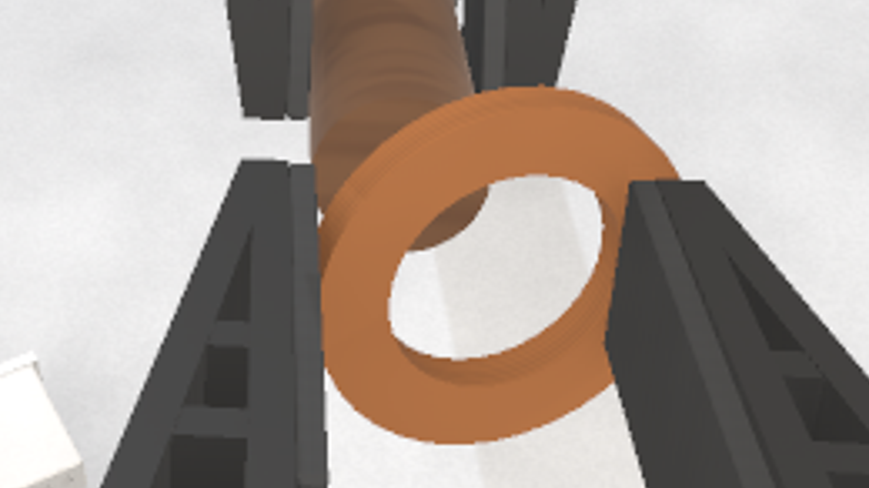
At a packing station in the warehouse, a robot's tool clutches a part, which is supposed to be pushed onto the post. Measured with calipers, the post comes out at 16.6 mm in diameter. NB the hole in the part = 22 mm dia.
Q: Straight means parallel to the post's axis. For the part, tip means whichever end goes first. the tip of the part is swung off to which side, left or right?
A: left

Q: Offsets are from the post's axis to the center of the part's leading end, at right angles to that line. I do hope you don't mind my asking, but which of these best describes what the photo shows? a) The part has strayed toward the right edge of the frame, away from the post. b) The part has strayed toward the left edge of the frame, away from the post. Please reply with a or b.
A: a

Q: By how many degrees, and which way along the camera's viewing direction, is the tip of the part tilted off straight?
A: 5° toward the camera

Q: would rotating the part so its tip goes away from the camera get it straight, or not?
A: yes

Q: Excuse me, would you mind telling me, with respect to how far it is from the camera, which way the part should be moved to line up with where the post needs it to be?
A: Nearer the camera

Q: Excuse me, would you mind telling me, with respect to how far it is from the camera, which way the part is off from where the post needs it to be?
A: Too far from the camera
